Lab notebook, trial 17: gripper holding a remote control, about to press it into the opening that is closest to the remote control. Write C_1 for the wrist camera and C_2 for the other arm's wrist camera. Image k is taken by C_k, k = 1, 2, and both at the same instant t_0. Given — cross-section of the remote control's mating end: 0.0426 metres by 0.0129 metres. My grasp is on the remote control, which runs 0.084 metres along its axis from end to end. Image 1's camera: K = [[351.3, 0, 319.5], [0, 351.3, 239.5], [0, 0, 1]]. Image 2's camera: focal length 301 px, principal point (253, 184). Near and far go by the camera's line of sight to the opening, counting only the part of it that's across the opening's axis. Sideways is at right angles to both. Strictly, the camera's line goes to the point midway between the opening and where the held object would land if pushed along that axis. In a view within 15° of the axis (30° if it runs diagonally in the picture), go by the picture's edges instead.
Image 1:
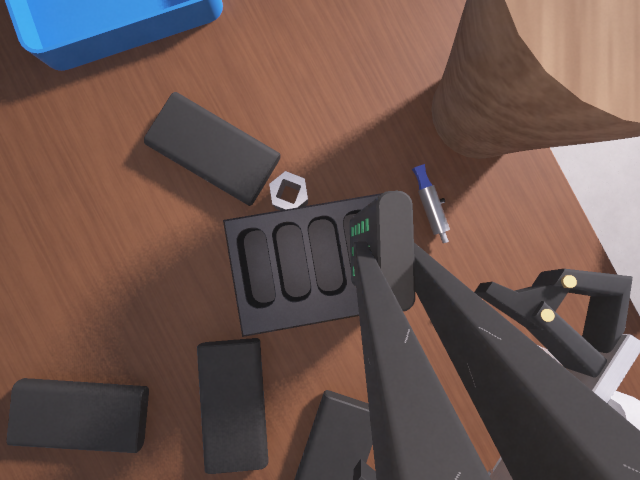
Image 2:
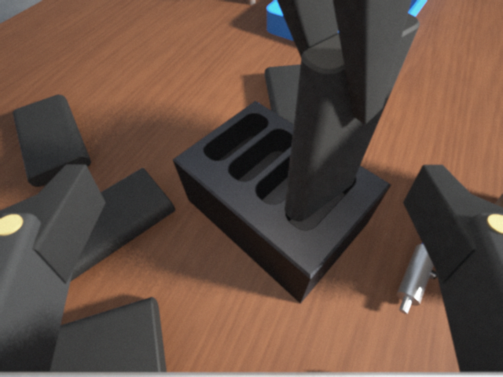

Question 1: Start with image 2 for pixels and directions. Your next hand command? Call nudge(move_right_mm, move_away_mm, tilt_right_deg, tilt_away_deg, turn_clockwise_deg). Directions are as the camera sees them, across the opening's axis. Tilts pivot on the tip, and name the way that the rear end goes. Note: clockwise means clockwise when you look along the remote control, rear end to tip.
nudge(1.3, 0.2, 0, 0, -8)
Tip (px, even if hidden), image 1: (360, 251)
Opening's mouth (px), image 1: (362, 249)
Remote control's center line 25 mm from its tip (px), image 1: (368, 251)
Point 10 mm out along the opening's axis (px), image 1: (365, 249)
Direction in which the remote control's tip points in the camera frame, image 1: [-0.03, 0.03, 1.00]
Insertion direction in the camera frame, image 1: [-0.03, 0.03, 1.00]
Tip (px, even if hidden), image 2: (319, 194)
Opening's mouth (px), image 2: (322, 195)
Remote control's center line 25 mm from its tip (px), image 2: (327, 164)
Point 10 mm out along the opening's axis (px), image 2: (325, 184)
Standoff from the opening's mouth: 0.2 mm
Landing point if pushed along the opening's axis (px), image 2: (319, 194)
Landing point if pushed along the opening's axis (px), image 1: (360, 251)
